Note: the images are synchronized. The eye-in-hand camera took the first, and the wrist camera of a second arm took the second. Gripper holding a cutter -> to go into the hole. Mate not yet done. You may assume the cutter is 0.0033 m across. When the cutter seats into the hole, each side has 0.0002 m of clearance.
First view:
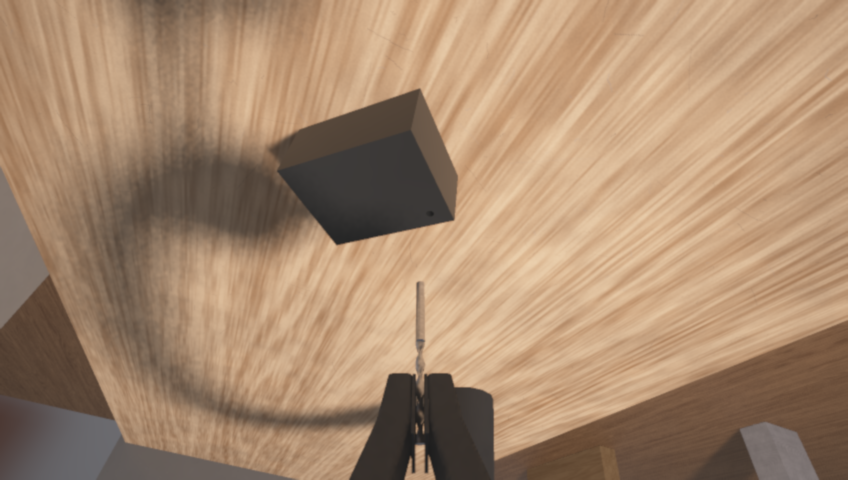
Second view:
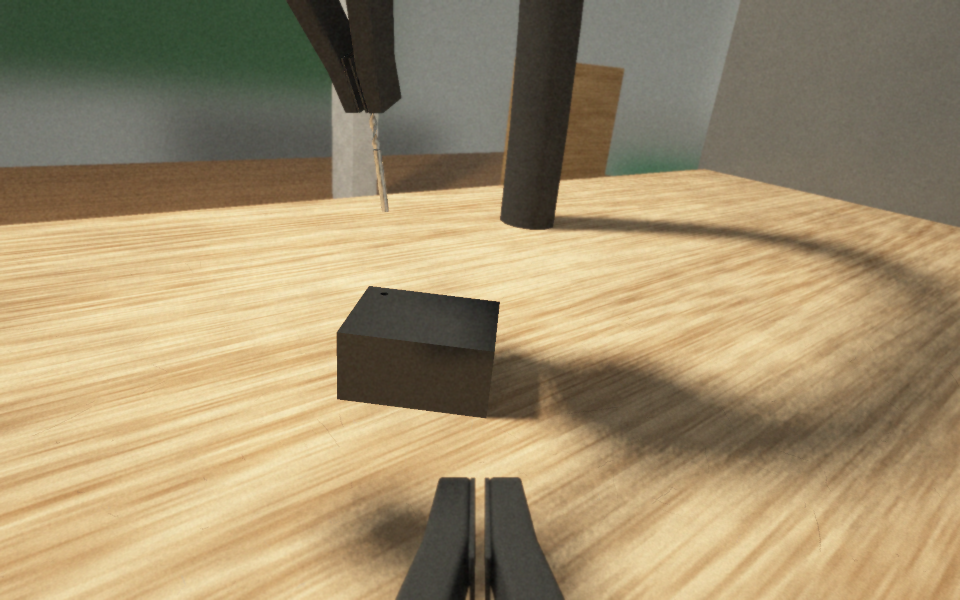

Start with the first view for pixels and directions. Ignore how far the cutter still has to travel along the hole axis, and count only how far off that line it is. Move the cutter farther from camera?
Yes
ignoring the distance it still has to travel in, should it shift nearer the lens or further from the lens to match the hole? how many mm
further from the lens, 1 mm
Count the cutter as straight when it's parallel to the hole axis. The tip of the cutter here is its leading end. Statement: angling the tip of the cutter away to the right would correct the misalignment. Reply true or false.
true
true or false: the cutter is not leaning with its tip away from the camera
false
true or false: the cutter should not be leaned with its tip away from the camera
true
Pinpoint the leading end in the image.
[420, 283]
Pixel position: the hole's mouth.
[429, 213]
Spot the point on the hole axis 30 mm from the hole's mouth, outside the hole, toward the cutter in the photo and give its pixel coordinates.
[422, 265]
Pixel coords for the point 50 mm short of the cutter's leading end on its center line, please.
[420, 408]
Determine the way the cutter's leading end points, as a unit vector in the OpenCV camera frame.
[0.00, -0.65, 0.76]
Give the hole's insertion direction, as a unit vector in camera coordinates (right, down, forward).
[0.11, -0.74, 0.67]
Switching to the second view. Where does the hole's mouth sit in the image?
[384, 293]
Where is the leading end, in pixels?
[385, 211]
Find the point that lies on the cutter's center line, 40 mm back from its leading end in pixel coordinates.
[372, 116]
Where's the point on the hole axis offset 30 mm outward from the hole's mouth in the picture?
[386, 231]
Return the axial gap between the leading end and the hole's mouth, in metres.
0.039 m
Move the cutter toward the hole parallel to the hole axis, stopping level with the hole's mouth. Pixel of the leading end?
[383, 294]
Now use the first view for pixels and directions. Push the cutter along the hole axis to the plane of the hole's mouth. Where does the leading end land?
[430, 211]
